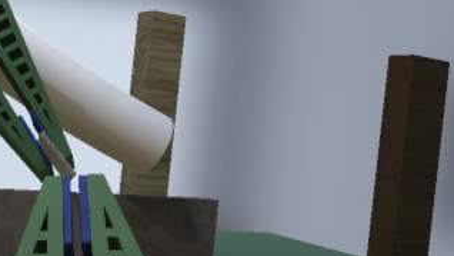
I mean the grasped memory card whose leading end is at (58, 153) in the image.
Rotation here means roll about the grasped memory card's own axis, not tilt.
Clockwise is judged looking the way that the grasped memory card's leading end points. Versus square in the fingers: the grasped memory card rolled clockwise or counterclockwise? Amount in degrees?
Clockwise, 8°
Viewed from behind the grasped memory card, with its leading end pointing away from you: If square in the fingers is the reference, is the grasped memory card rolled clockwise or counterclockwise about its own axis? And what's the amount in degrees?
Clockwise, 8°
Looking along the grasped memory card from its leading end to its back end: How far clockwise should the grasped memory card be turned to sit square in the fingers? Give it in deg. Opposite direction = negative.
8
